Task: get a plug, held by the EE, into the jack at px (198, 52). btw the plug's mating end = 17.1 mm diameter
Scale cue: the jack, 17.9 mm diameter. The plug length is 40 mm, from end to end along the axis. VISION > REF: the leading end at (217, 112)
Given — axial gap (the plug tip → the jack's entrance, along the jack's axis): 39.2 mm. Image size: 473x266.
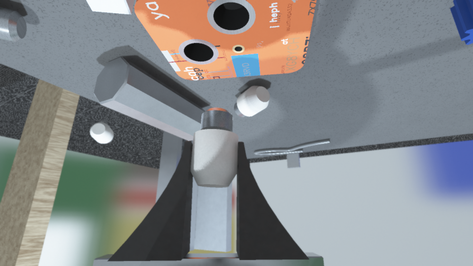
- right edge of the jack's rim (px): (213, 54)
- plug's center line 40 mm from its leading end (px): (213, 186)
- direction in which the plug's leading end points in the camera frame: [0.03, -0.95, 0.31]
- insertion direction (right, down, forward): [0.01, -0.95, 0.32]
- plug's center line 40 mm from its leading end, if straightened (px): (215, 185)
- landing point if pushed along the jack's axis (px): (219, 52)
